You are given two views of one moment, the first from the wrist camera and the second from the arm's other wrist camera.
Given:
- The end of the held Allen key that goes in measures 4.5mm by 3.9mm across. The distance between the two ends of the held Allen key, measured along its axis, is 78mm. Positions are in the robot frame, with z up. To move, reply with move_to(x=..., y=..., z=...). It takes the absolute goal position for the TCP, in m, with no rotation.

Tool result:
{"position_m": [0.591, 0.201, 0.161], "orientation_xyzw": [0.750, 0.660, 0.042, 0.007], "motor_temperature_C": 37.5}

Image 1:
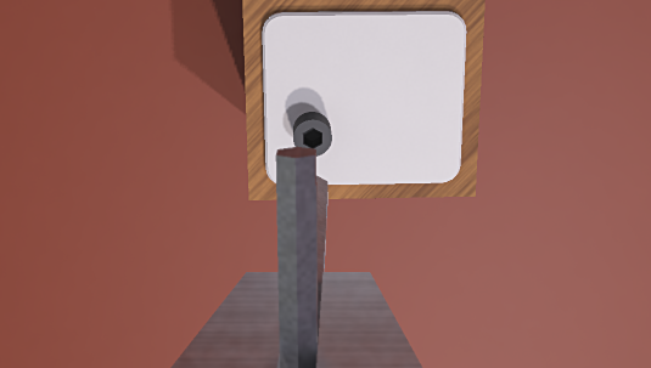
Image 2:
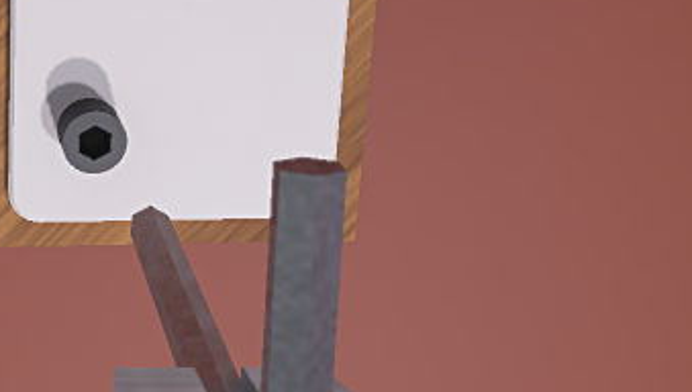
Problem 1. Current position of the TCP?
[0.591, 0.201, 0.161]
